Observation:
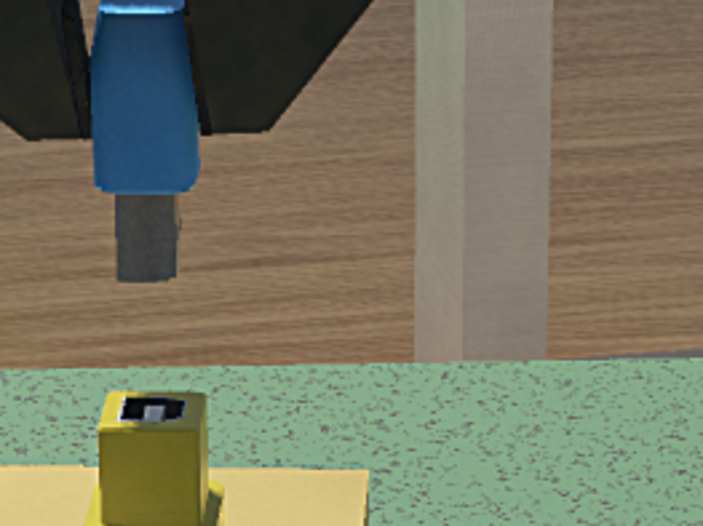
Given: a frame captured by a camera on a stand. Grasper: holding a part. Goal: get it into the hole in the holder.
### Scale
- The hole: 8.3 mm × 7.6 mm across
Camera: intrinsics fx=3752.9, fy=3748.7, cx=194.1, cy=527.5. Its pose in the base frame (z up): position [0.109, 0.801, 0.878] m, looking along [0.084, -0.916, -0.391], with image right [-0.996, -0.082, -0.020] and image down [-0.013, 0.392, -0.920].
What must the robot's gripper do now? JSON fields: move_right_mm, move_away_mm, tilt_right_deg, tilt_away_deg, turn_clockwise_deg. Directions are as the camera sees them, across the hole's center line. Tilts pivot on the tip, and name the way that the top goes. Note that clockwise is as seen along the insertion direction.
{"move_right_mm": 0.0, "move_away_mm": 0.0, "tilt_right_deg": 0, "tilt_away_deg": 0, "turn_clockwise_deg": 0}

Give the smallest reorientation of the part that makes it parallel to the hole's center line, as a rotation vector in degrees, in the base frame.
[0, 0, 0]

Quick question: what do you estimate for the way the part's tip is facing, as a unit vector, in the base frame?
[0.00, 0.00, -1.00]

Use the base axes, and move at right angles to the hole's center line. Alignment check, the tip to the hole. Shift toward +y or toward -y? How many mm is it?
0.0 mm

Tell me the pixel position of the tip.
[149, 272]

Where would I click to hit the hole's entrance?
[152, 409]

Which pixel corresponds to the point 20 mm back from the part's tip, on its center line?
[145, 117]

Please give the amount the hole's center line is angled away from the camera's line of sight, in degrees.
68.8

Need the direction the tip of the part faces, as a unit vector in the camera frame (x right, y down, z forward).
[0.02, 0.92, 0.39]

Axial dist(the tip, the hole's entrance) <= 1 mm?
No

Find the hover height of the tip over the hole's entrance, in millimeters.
18.1

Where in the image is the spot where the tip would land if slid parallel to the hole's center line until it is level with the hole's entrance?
[153, 409]

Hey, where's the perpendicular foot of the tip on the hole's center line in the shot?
[149, 272]

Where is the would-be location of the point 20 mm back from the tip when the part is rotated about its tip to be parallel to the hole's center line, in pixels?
[145, 117]
